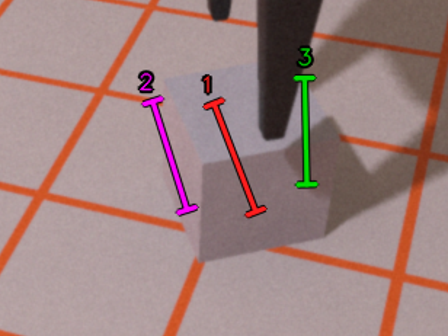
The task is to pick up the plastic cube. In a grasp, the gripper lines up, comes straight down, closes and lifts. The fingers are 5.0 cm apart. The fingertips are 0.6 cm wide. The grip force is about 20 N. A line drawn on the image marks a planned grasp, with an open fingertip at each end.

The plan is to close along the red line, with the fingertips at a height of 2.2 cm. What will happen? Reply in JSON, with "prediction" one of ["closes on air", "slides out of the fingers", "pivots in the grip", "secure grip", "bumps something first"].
{"prediction": "secure grip"}
